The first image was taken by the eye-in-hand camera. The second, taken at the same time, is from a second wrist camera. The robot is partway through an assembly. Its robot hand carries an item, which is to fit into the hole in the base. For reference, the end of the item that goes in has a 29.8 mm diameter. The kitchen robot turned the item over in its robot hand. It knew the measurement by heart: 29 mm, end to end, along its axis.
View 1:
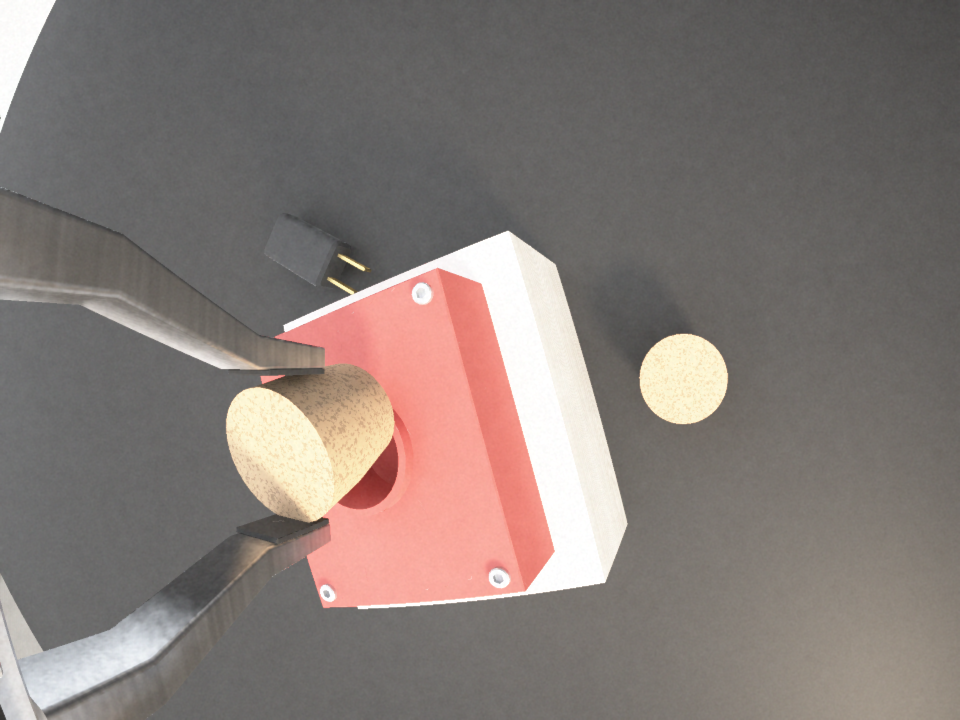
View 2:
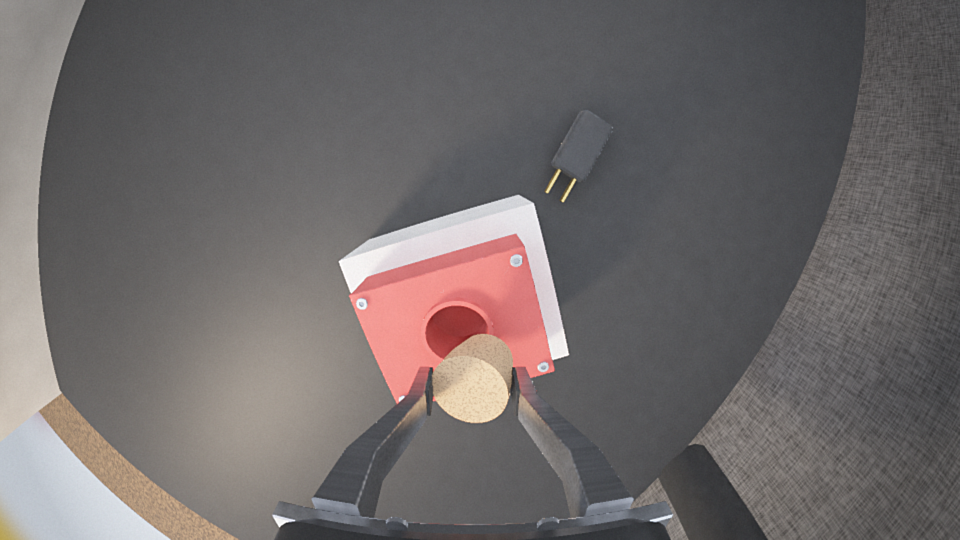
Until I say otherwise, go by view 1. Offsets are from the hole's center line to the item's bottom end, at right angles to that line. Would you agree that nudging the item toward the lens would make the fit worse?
Yes

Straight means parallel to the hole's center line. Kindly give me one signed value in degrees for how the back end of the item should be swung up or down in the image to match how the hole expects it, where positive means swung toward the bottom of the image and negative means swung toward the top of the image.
-15.2°

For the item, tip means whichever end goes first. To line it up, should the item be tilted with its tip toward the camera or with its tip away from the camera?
Tilt it 6.0° with its tip away from the camera.

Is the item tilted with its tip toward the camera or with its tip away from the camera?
It's tilted 6.0° with its tip toward the camera.

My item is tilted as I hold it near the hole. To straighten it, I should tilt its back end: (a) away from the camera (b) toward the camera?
b

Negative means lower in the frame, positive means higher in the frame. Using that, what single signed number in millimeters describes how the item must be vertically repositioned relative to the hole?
-11.5 mm

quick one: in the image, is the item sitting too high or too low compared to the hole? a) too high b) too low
a
